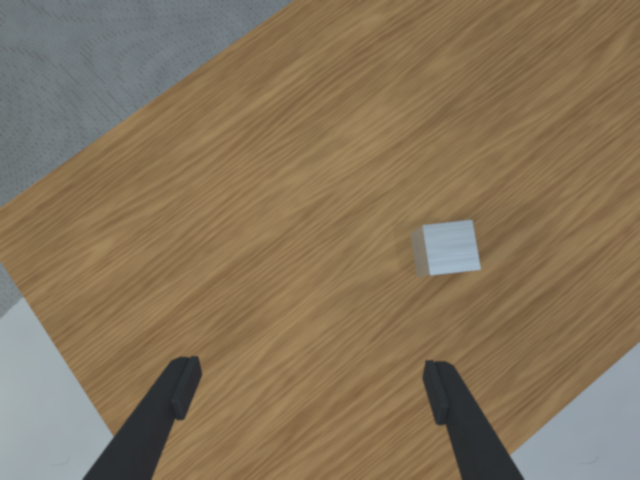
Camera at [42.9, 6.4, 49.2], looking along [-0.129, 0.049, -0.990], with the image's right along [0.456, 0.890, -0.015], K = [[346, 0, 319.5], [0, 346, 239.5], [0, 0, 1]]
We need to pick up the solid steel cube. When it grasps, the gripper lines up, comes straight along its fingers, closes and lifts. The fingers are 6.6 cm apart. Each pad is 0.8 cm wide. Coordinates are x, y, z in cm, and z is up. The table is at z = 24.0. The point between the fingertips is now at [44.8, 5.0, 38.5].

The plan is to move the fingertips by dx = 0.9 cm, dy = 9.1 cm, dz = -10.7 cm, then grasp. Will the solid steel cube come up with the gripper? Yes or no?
No

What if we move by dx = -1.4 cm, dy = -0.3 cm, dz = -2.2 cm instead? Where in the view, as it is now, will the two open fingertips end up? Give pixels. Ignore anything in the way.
[198, 319] and [379, 322]
